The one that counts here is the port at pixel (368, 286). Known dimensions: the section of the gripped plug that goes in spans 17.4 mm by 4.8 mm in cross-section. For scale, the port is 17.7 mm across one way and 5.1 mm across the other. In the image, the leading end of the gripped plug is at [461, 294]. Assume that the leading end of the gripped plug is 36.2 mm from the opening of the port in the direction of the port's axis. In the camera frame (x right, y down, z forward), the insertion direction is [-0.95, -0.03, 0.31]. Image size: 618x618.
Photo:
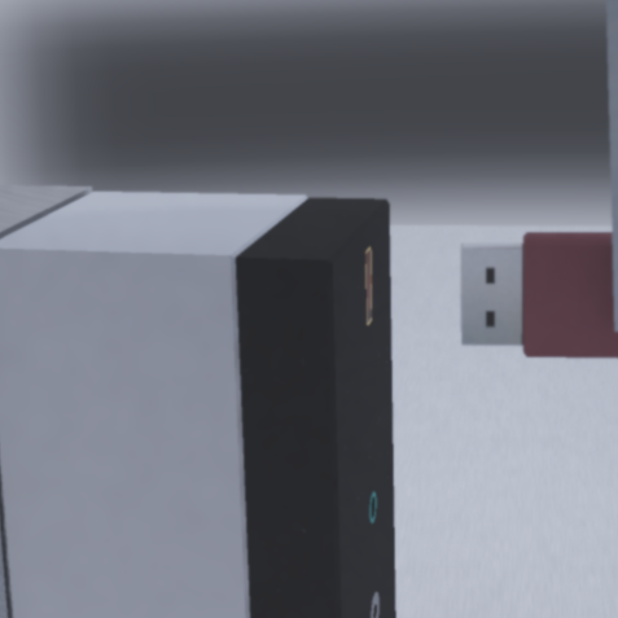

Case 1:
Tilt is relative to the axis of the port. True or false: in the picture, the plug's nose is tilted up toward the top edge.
False
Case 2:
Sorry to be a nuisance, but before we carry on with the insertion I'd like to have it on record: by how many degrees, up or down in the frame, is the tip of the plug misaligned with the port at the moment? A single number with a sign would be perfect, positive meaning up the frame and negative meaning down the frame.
-2°
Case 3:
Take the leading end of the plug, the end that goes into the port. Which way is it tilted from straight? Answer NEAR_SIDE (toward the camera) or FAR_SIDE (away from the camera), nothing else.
NEAR_SIDE
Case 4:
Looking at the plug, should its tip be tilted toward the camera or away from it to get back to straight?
away
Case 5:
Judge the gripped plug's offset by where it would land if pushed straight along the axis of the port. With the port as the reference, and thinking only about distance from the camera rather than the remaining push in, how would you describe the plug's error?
Closer to the camera than the target
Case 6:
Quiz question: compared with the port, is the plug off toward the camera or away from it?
Toward it
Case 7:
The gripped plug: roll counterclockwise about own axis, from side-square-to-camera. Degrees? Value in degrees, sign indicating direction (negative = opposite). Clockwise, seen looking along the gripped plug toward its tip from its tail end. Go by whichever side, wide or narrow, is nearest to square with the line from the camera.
12
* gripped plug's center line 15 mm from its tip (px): [549, 294]
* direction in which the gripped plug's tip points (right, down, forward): [-0.98, 0.00, 0.19]
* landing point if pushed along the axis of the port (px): [260, 286]
